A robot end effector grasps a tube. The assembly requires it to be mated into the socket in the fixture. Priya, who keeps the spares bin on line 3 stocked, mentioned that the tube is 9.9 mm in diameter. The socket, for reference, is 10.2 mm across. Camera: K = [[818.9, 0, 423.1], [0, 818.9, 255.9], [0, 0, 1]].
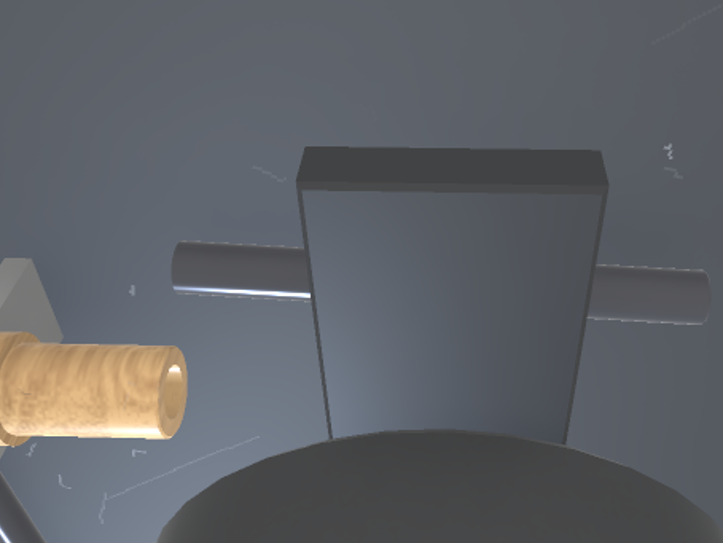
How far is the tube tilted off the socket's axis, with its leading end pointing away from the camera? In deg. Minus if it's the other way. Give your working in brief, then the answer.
If it were straight, the tube would be seen about 72° from end-on
It's seen about 71° from end-on
Its rear end leans 72 - 71 = 1° towards the camera, so its leading end points away from the camera
=> 1
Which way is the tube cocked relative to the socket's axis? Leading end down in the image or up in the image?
up
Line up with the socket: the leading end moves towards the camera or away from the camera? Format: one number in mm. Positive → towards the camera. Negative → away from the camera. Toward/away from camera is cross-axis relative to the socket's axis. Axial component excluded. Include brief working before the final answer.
Leading end at x=180, y=267, socket at x=173, y=391
Gap along the axis ≈ 1.4 mm
Pushed straight in, it lands at x=173, y=267
Its miss has a component of 6.3 px towards the camera
Scale that way ≈ 1.8 px/mm
Offset = 6.3 / 1.8 = 3.5 mm
=> -3.5
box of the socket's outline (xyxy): [164, 364, 182, 419]
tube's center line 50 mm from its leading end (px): x=450, y=283
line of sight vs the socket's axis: 72 deg
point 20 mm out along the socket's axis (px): x=280, y=394
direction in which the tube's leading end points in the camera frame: [-1.00, -0.06, 0.05]
